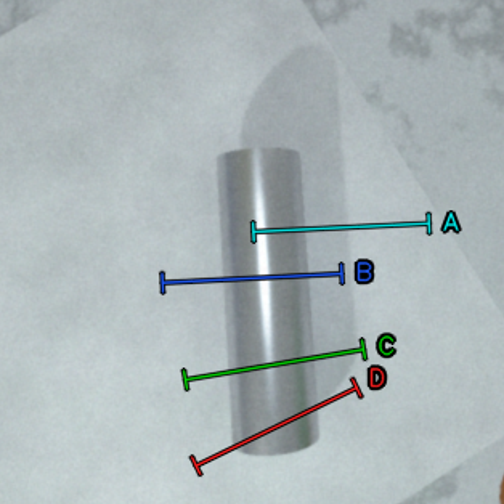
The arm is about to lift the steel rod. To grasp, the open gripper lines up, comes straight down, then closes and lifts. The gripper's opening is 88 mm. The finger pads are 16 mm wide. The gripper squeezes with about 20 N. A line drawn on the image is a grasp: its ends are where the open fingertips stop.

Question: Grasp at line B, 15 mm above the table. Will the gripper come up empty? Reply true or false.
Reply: false
